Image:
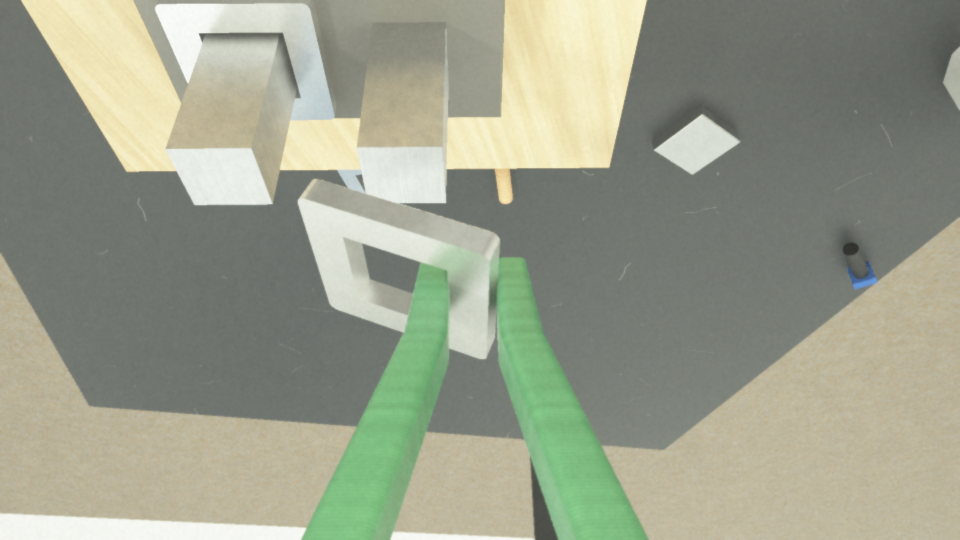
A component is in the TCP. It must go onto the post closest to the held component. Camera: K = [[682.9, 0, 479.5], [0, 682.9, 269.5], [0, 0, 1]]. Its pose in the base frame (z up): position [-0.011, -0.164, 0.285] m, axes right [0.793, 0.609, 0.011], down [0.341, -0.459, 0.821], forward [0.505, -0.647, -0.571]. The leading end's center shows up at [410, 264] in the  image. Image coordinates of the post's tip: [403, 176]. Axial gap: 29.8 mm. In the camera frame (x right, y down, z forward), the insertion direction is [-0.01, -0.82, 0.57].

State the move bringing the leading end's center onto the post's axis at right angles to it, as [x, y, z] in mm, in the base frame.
[0.2, -6.1, 0.0]

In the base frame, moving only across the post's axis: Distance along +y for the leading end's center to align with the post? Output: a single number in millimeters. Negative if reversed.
-6.1

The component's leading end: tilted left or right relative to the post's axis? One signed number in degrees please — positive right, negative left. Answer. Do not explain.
22

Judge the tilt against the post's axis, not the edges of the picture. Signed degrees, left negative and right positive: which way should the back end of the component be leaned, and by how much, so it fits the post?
+22°

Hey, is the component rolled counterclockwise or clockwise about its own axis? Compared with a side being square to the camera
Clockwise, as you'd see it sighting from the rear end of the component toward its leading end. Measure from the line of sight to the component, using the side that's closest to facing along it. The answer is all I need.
counterclockwise

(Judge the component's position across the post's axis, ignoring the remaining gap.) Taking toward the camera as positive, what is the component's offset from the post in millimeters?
5.3 mm

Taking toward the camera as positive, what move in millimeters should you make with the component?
-5.3 mm

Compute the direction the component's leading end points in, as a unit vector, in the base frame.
[0.30, 0.21, -0.93]
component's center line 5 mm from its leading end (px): [400, 283]
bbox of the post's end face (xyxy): [356, 146, 445, 203]
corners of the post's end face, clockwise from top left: [356, 147], [442, 146], [445, 202], [368, 203]
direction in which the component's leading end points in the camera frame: [0.36, -0.76, 0.54]
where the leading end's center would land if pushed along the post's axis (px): [416, 162]
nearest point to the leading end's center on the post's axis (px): [396, 278]
